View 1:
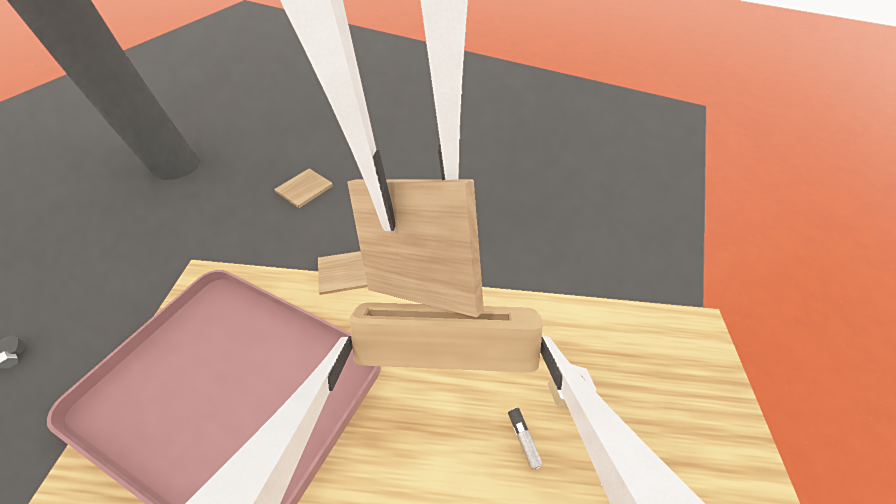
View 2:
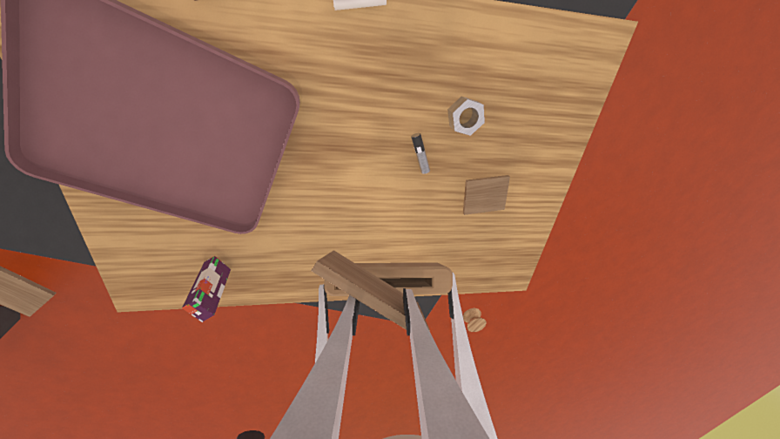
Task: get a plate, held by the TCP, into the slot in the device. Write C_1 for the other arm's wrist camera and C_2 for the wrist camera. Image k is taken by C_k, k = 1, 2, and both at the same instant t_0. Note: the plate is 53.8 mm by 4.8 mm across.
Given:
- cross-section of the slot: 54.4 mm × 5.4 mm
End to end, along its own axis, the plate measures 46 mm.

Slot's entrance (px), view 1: [437, 313]
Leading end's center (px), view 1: [420, 300]
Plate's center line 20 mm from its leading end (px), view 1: [413, 251]
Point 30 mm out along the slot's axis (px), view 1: [436, 238]
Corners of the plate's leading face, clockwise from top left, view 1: [368, 290], [376, 286], [484, 311], [476, 317]
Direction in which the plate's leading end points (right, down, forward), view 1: [0.10, 0.94, 0.34]
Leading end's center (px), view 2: [373, 280]
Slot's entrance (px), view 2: [385, 283]
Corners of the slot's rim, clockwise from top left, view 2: [335, 279], [432, 277], [432, 287], [335, 288]
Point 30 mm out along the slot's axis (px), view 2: [392, 295]
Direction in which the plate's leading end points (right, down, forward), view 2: [-0.03, -0.01, 1.00]
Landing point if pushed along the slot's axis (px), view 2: [373, 278]
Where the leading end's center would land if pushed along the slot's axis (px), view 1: [421, 309]
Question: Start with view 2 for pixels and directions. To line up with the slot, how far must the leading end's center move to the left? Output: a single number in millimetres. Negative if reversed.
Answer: -7
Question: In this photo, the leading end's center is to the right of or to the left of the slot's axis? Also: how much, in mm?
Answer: 7 mm left
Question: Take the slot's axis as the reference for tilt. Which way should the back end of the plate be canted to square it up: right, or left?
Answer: It should be canted right.
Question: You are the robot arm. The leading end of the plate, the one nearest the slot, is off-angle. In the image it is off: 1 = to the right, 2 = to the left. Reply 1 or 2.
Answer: 1
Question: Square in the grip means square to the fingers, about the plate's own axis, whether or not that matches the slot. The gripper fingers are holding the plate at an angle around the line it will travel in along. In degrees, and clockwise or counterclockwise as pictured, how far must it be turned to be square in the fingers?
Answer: 32 degrees, counterclockwise
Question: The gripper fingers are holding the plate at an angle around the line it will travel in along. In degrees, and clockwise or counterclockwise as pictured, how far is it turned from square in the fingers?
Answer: 32 degrees, clockwise
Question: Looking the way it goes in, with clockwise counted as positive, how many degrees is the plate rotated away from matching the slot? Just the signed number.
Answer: +32
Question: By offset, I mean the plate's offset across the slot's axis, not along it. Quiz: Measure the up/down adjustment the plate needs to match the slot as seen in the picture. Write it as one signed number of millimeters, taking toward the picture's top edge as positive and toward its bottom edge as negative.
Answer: -3 mm
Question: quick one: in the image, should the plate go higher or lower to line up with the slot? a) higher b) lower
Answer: b
